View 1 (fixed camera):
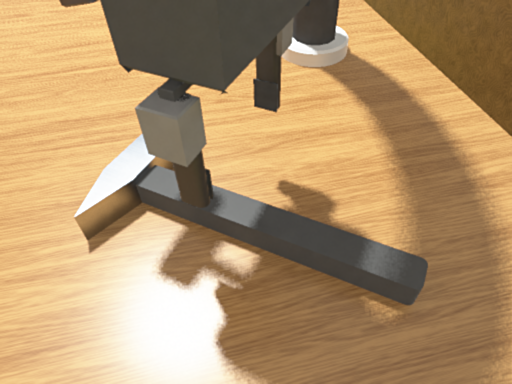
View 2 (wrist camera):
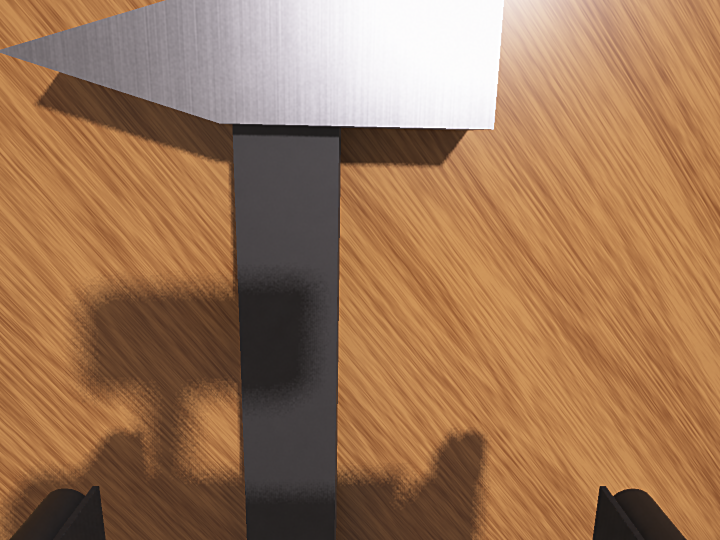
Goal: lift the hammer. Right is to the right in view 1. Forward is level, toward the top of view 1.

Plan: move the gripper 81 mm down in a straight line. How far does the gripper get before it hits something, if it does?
About 68 mm
